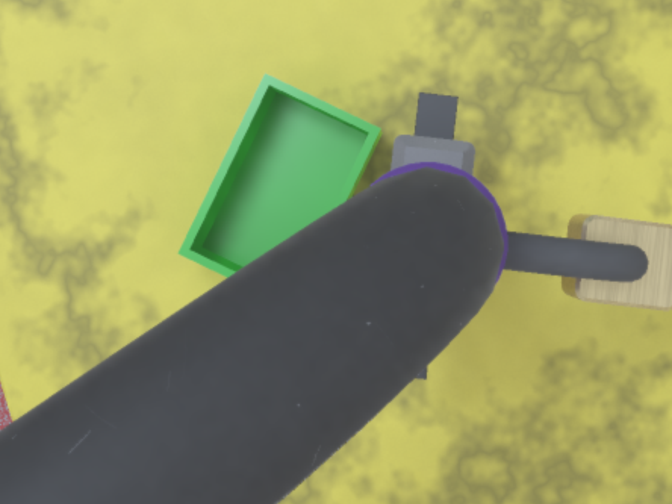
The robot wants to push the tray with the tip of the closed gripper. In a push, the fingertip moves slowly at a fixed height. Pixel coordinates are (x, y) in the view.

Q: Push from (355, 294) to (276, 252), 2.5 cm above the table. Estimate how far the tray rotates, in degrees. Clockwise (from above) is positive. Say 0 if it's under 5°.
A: 20
